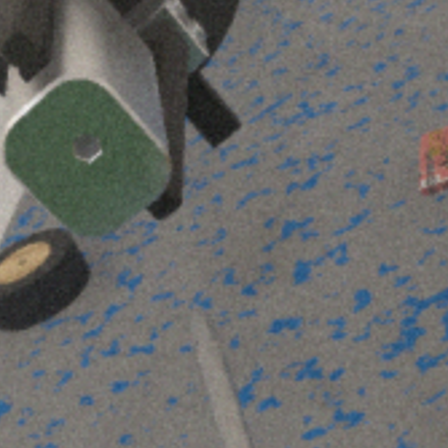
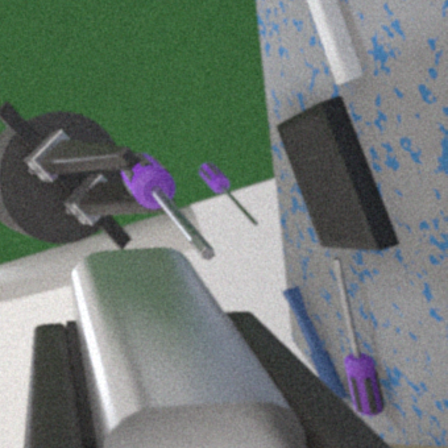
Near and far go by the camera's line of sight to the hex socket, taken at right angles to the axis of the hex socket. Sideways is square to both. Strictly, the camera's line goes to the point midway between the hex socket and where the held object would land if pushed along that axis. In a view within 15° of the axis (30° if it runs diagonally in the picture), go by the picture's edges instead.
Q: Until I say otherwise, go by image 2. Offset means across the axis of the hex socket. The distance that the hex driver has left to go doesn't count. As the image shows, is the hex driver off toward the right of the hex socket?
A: Yes
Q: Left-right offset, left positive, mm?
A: -23 mm
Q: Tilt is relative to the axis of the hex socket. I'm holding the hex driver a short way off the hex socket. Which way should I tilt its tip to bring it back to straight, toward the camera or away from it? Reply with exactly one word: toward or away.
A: away
